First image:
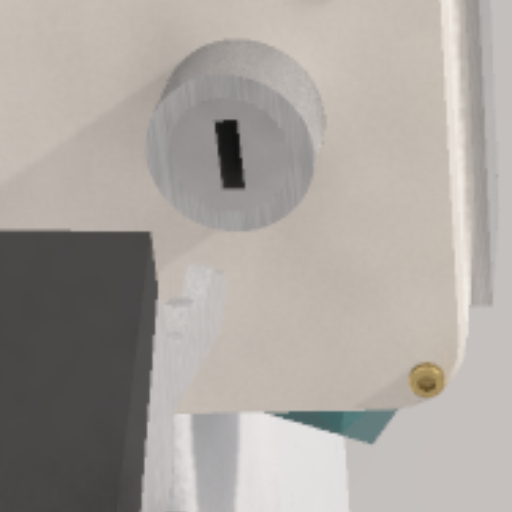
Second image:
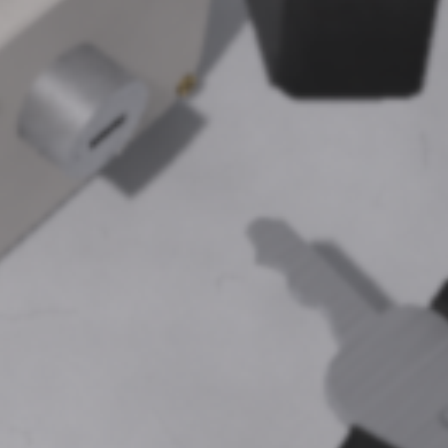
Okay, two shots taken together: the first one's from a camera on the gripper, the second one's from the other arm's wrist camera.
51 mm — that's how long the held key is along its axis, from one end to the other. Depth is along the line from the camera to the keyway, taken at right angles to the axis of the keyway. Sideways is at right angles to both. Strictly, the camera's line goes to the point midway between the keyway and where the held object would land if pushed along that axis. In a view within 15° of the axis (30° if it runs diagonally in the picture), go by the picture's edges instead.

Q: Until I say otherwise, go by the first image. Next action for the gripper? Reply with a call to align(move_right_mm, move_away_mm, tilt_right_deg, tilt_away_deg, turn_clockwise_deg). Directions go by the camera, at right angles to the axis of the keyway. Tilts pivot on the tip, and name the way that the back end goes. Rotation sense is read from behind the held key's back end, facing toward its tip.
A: align(-2.9, -0.4, 6, 3, -3)
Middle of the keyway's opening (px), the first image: (229, 155)
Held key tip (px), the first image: (213, 282)
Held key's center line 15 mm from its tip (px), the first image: (179, 337)
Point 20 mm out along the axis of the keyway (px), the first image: (204, 227)
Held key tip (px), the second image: (251, 224)
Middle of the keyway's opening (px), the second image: (107, 131)
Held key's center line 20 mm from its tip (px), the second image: (335, 310)
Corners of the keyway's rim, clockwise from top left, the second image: (90, 141), (125, 111), (124, 120), (89, 151)
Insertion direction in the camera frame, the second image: [-0.70, -0.58, 0.42]
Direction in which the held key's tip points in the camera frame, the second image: [-0.63, -0.68, 0.39]
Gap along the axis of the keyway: 30.6 mm
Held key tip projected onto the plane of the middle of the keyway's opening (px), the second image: (114, 117)
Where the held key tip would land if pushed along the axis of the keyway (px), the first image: (252, 165)
